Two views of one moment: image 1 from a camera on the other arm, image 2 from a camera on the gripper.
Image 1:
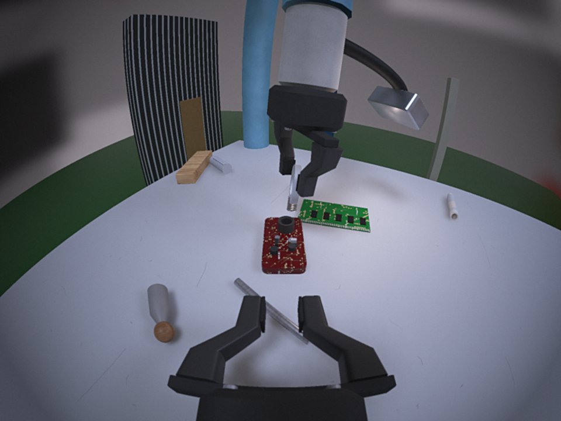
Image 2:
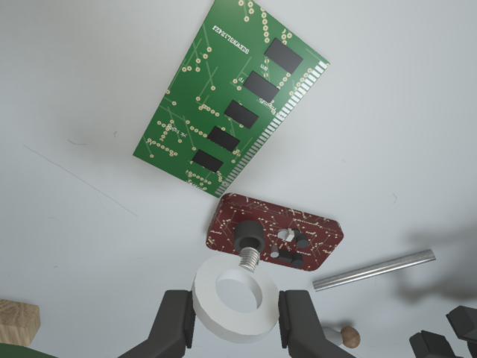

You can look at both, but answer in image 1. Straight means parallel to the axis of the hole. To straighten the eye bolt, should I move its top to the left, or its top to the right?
Top to the left
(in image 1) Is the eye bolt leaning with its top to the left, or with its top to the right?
Top to the right
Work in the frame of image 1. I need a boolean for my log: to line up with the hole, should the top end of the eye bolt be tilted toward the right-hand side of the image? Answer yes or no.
no
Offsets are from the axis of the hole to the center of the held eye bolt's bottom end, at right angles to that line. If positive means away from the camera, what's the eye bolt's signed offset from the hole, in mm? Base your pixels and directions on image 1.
+2.2 mm
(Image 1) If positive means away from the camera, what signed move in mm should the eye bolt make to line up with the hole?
-2.2 mm
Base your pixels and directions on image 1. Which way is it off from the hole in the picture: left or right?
Right
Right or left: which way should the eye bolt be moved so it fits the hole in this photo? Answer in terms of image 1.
left
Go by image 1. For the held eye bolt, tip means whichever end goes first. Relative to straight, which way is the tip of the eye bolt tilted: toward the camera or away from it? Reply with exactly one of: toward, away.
toward
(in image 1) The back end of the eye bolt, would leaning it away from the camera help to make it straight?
No
